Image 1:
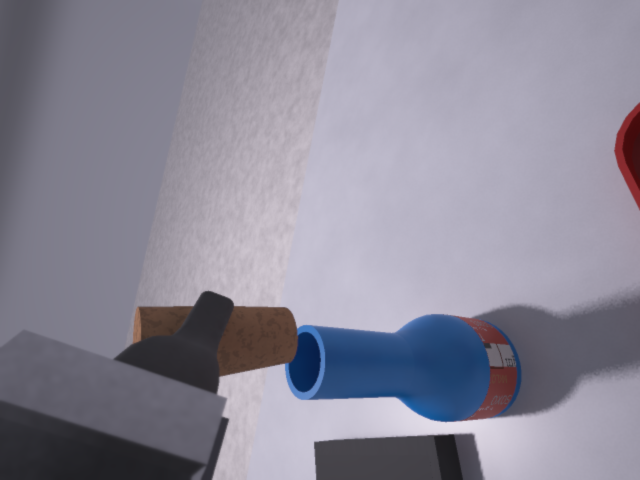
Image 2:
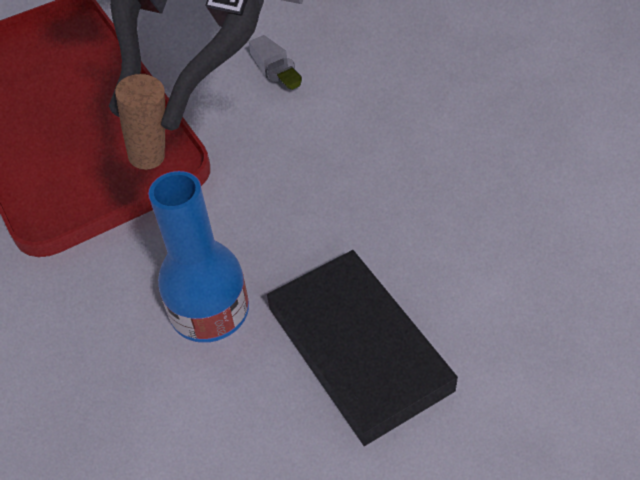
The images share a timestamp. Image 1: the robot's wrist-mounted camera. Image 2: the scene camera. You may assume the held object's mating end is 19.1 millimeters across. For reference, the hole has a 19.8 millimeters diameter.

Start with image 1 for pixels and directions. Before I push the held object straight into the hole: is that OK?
No. Tilt the held object's tail end 8° up in the image and 6° toward the camera, pivoting on its leading end. Move the held object 7.9 mm down in the image and 11.6 mm away from the camera. Then push it straight in.
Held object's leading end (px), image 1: [285, 334]
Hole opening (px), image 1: [303, 361]
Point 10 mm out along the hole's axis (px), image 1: [278, 360]
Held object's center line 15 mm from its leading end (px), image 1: [237, 338]
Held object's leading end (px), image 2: [146, 155]
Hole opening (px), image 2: [174, 190]
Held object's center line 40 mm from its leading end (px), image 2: [140, 92]
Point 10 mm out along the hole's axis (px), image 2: [170, 175]
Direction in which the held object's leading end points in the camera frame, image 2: [-0.11, 0.58, 0.81]
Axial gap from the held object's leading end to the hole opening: 15.0 mm
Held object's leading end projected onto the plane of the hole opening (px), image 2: [153, 177]
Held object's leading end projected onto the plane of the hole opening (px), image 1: [325, 337]
